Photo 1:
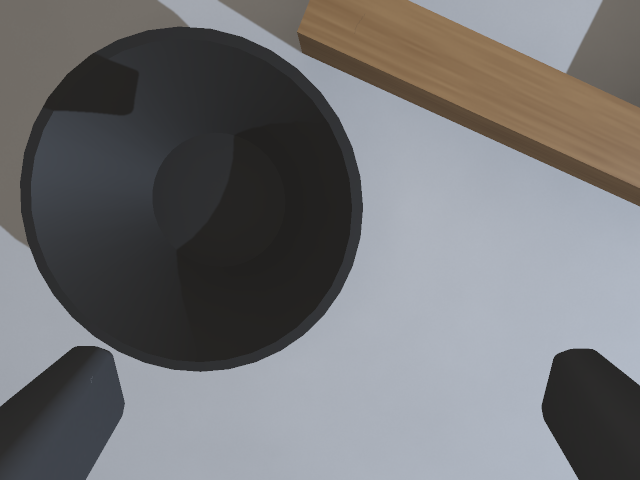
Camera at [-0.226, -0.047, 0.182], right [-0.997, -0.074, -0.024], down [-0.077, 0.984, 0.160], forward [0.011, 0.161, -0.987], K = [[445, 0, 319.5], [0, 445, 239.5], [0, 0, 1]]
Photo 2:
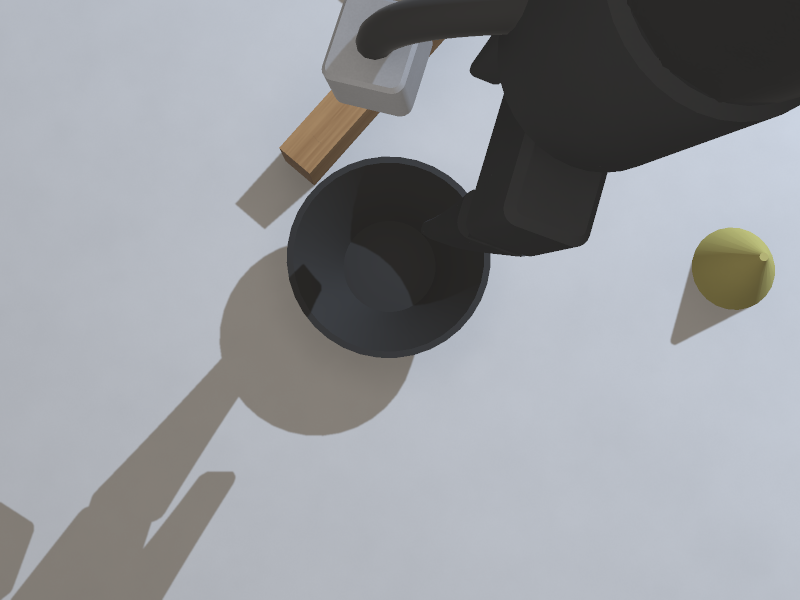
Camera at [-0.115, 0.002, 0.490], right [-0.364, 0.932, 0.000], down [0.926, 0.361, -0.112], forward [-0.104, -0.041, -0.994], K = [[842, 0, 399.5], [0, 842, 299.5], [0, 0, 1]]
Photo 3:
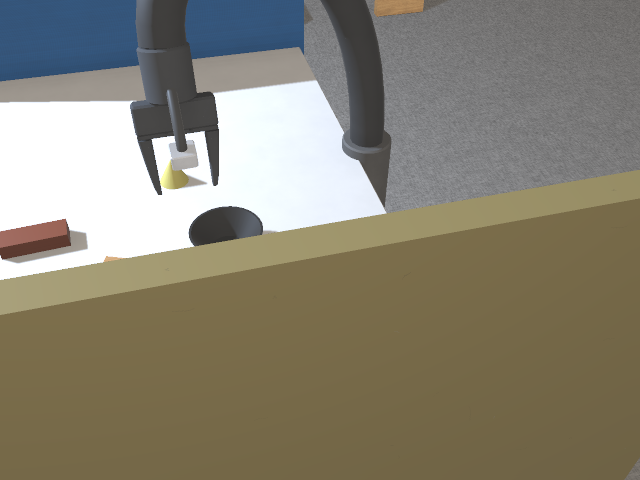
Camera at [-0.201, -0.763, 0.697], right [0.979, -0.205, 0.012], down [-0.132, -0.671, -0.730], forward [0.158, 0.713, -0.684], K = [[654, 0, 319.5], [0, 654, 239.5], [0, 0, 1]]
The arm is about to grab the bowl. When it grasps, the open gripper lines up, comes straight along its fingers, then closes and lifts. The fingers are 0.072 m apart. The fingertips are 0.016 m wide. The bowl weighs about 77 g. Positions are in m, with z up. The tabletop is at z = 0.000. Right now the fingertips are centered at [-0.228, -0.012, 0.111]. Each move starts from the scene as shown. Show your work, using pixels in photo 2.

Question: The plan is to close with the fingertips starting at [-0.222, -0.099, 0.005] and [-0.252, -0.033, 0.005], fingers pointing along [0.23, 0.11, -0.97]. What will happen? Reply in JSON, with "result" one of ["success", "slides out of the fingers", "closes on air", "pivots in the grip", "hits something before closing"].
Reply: Open fingertips: [307, 162] and [428, 154]
Their height above the table: 0.005 m
Way in: a finger hits the L-shaped part at [299, 130].
Answer: {"result": "hits something before closing"}

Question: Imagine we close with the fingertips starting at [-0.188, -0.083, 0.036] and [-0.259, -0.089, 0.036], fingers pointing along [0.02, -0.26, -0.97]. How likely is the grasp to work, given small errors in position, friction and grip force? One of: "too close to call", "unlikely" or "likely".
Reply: Open fingertips: [303, 212] and [342, 91]
Their height above the table: 0.036 m
Way in: a finger hits the bowl at [304, 212].
Answer: unlikely
